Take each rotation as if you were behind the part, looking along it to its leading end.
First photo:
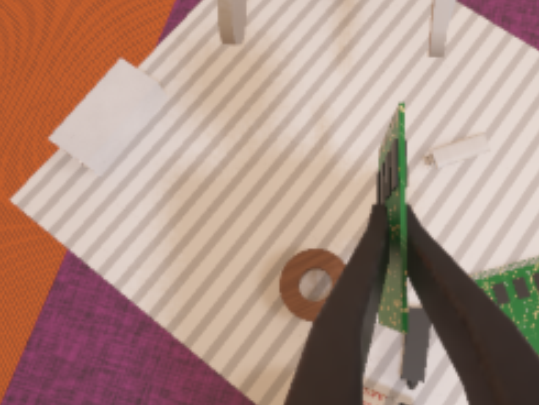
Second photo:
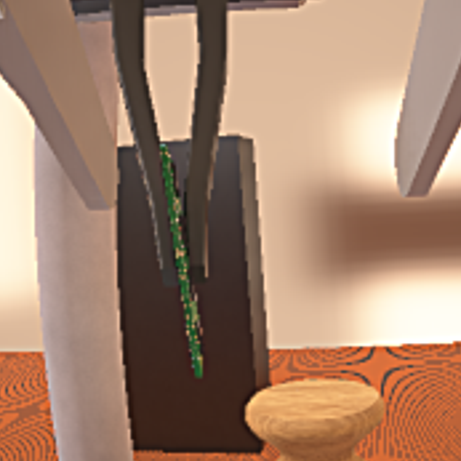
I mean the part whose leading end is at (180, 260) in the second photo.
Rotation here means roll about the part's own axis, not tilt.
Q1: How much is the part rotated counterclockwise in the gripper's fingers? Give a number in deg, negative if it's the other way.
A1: -4
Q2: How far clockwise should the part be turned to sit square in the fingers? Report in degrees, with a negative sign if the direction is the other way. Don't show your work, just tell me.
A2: -4
